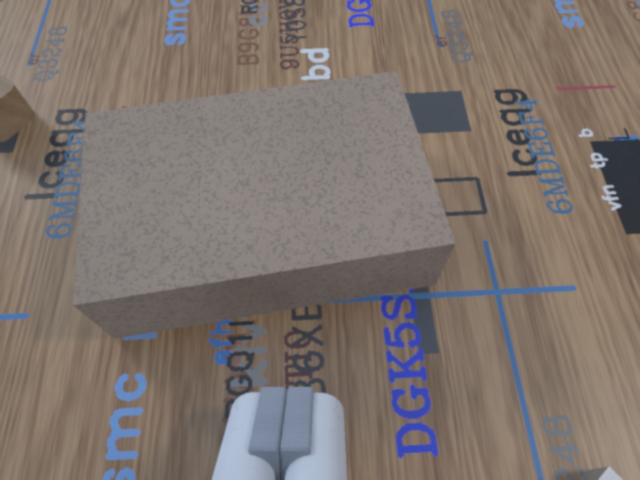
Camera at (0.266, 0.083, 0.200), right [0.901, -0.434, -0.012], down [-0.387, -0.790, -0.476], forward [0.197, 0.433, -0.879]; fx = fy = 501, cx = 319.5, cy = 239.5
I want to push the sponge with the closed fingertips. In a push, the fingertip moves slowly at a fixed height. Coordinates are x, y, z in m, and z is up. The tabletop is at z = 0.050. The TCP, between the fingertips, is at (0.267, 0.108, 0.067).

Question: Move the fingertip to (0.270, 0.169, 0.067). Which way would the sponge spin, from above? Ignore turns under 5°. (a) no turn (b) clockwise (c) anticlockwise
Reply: b
